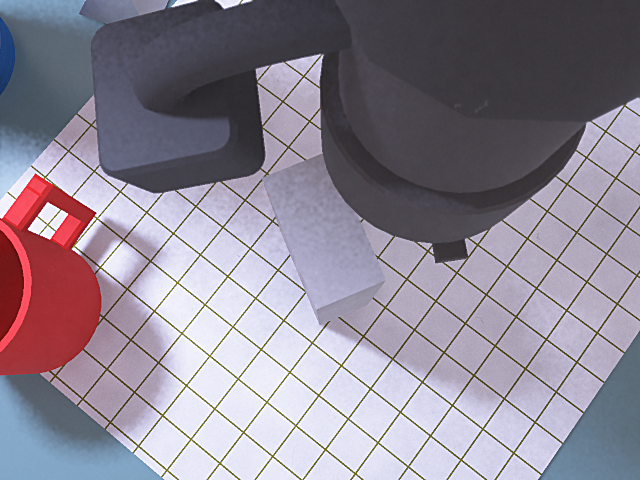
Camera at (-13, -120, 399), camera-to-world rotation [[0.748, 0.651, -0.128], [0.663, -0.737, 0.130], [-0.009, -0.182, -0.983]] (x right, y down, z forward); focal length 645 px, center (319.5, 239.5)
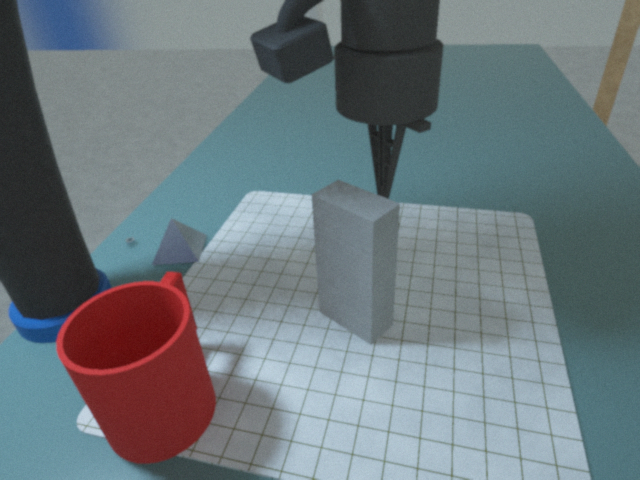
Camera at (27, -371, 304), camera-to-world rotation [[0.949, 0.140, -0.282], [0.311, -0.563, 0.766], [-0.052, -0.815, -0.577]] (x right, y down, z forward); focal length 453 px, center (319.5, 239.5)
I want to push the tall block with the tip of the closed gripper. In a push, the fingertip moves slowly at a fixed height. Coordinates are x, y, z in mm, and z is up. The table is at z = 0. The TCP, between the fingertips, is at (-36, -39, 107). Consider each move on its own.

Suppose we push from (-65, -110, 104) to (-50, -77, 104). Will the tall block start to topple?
Yes

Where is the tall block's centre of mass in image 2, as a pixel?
(355, 264)

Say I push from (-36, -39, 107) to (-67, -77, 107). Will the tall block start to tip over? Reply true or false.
true
